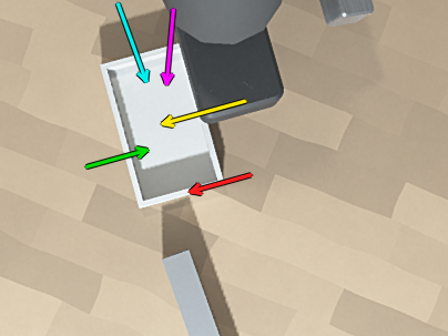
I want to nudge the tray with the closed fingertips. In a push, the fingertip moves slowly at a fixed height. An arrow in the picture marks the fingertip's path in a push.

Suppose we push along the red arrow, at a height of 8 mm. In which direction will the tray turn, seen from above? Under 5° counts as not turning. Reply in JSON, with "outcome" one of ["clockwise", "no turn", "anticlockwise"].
{"outcome": "clockwise"}

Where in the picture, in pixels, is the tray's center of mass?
(162, 126)

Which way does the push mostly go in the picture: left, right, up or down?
left

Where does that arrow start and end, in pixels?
From (250, 175) to (191, 191)
